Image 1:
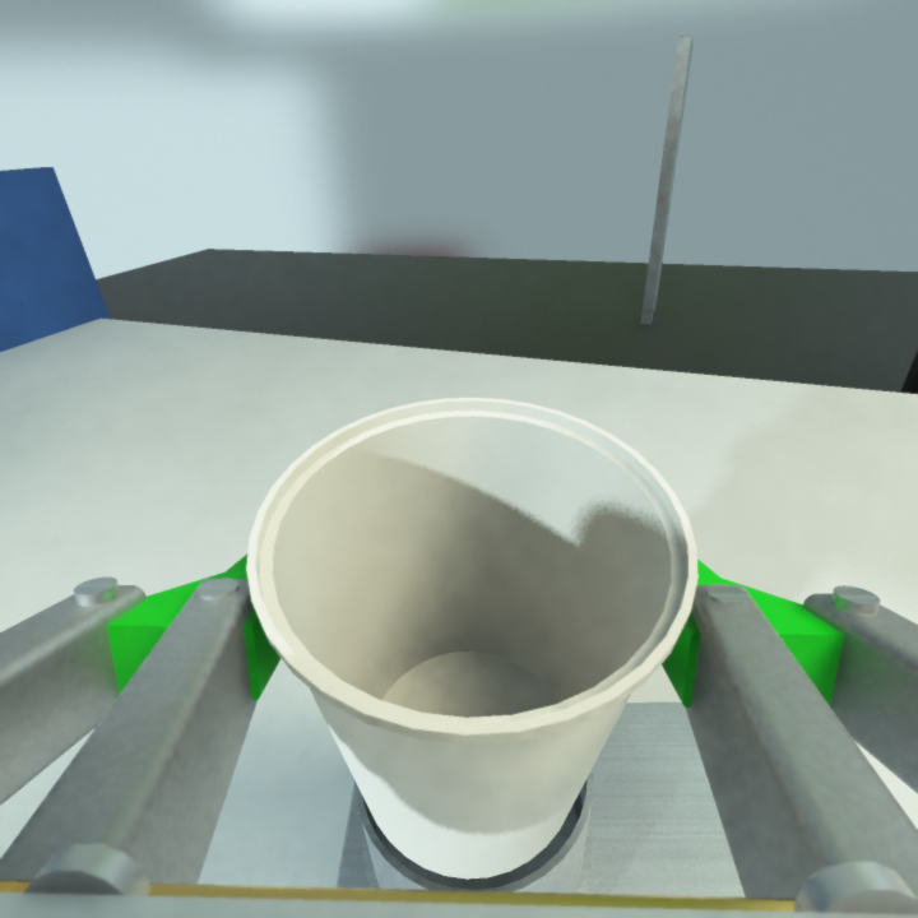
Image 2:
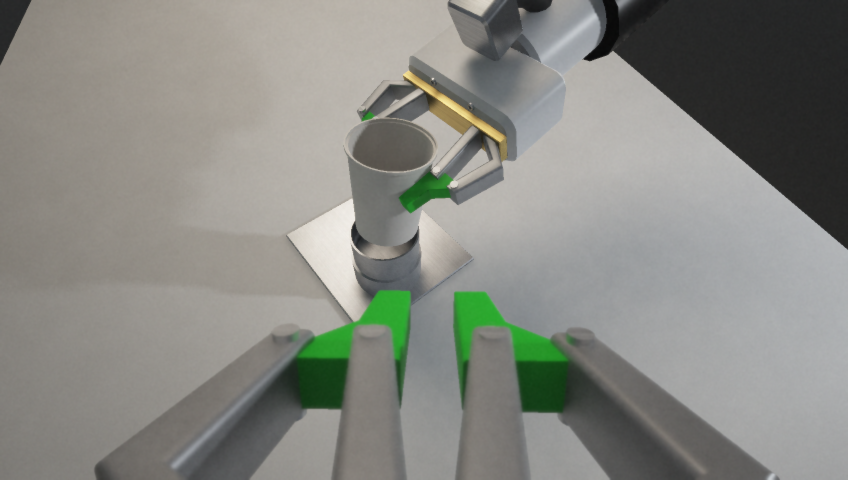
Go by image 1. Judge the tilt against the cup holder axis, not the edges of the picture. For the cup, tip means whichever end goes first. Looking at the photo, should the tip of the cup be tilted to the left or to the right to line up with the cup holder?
To the right.
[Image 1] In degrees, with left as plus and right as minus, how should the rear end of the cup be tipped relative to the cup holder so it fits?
+2°
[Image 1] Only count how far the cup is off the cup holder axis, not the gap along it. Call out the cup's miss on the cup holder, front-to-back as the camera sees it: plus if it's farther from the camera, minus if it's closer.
-2.6 mm
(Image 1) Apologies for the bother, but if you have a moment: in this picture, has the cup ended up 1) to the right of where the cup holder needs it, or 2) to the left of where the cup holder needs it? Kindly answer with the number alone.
2
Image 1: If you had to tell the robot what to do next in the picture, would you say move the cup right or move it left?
I'd say move it right.
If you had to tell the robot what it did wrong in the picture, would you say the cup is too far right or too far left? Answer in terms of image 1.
I'd say it's too far left.
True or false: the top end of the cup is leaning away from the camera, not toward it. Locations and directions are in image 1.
False
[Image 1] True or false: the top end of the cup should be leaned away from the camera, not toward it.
True
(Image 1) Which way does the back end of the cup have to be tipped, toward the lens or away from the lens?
Away from the lens
